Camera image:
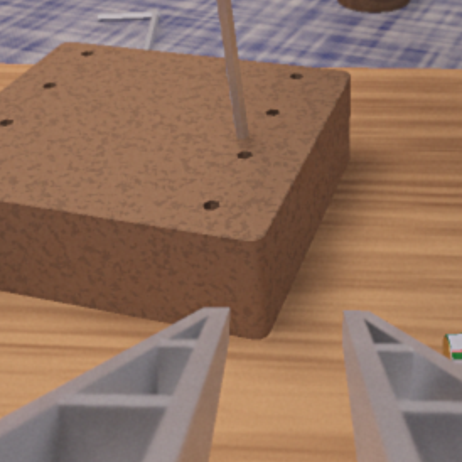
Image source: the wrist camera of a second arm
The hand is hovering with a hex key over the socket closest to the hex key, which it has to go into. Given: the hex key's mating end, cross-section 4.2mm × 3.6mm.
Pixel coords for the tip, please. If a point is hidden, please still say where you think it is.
(242, 135)
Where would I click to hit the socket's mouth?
(244, 154)
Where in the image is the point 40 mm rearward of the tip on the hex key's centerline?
(226, 21)
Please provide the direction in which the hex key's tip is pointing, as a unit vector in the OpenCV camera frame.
[0.07, 0.74, 0.67]
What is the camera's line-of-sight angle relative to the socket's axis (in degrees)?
59°
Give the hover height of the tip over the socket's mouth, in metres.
0.002 m
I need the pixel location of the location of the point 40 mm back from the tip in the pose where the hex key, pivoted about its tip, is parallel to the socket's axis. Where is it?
(234, 10)
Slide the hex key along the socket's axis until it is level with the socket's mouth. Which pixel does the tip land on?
(242, 141)
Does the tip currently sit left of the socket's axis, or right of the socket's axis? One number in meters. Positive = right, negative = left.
0.000
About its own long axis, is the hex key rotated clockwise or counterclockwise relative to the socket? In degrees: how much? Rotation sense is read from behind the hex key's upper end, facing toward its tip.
Can't tell exactly from this view: somewhere between 33° clockwise and 21° counterclockwise. A closer look or another angle would help.
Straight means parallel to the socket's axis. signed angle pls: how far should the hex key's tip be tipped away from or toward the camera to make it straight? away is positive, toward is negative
-9°
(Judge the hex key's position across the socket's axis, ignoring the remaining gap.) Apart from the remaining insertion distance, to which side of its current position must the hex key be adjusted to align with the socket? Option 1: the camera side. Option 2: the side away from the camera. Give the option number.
1
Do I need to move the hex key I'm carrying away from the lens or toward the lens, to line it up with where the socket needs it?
I need to move it toward the lens.
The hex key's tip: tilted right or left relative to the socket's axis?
Right
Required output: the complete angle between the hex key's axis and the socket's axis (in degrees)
10°
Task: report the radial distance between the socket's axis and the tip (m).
0.008 m
